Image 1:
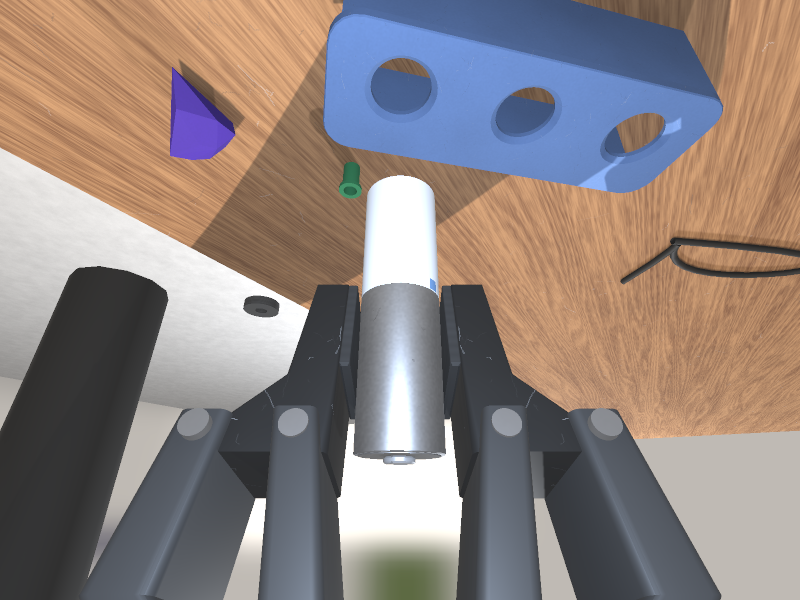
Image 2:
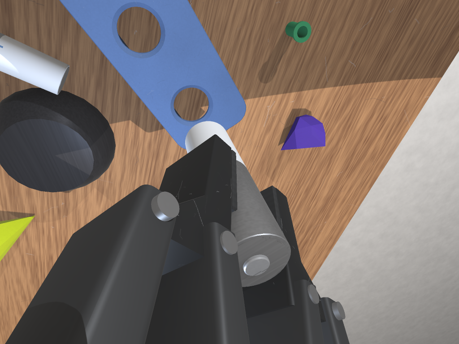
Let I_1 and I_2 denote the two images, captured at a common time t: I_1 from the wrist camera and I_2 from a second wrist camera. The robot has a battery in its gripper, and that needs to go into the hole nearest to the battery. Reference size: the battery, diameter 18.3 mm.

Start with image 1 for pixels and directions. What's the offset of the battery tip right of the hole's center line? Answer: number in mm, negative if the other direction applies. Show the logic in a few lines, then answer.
Tip at (400, 199), hole at (401, 92)
Gap along the axis ≈ 43.1 mm
Pushed straight in, it lands at (401, 93)
Its miss has a component of 0.0 px right
Scale that way ≈ 3.13 px/mm
Offset = 0.0 / 3.13 = 0.0 mm
So: 0.0

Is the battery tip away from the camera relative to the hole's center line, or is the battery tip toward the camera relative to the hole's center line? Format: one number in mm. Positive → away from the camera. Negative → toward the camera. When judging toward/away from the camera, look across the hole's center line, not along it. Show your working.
Image 1: tip at (400, 199), hole at (401, 92)
Image 2: tip at (206, 141), hole at (192, 106)
Let g be the gap along the axis, d the offset away from image 1's camera, and s the offset to the right in image 1
s ≈ 0.0 mm
In image 1 it looks 25.6 mm out along the axis: 0.58 g + 0.81 d = 25.6
In image 2 it looks 15.3 mm out along the axis: 0.36 g - 0.4 d - 0.84 s = 15.3
Solving: g = 43.2 mm, d = 0.7 mm
So: 0.7
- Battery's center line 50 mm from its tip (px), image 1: (399, 381)
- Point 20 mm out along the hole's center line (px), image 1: (400, 136)
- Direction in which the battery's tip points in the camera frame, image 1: [0.00, -0.90, 0.44]
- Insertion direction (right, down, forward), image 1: [0.00, -0.90, 0.44]
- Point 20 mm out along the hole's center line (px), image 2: (197, 120)
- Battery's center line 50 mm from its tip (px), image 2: (238, 220)
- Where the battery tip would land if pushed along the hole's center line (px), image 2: (192, 105)
